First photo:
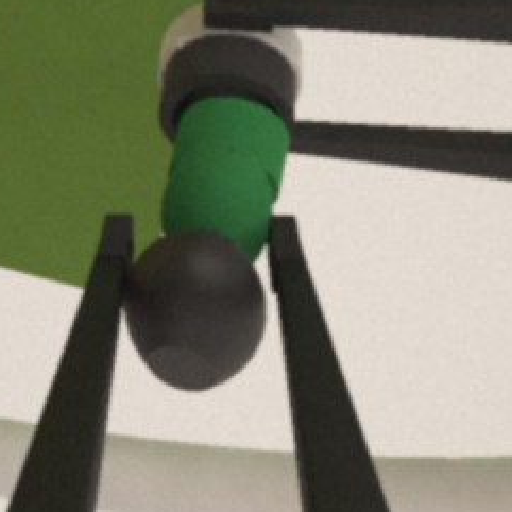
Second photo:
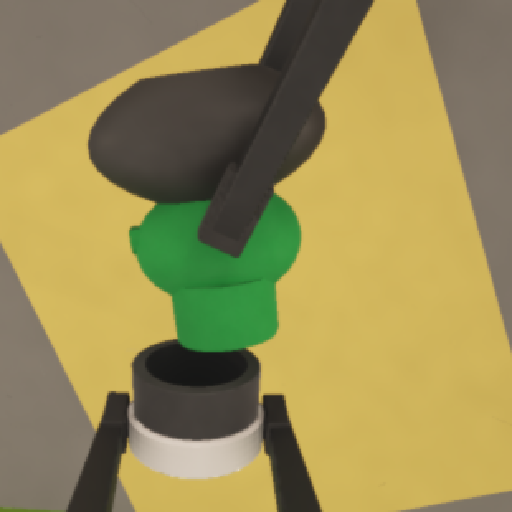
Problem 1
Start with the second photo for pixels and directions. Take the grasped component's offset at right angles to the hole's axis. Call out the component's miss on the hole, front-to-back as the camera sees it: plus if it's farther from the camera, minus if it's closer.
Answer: -2.4 mm
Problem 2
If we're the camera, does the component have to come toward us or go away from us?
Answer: away from us
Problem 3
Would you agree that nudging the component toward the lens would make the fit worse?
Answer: Yes
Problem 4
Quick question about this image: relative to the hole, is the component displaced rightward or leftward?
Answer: It's displaced rightward.
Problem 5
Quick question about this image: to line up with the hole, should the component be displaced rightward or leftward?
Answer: It should be displaced leftward.
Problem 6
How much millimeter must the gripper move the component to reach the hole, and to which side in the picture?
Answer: 7.8 mm to the left
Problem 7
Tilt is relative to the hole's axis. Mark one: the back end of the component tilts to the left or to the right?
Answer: left
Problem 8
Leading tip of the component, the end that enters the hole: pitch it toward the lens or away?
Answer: Away
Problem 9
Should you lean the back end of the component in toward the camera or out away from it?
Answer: toward
